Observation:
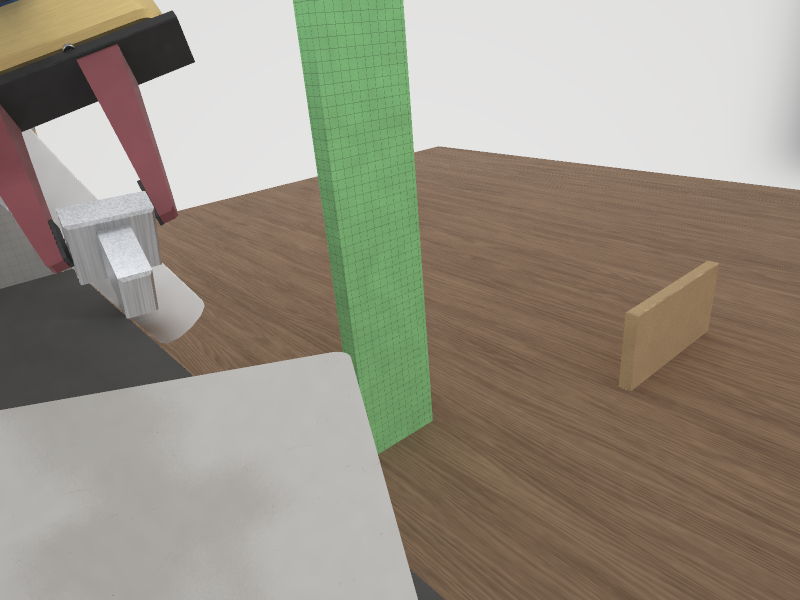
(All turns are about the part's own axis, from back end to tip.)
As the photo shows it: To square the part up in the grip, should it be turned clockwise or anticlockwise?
anticlockwise
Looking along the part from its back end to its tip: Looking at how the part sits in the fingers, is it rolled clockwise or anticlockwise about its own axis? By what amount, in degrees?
18° anticlockwise
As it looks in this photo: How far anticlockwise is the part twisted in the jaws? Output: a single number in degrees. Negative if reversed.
-18
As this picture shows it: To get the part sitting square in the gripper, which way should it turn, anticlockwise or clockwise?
anticlockwise
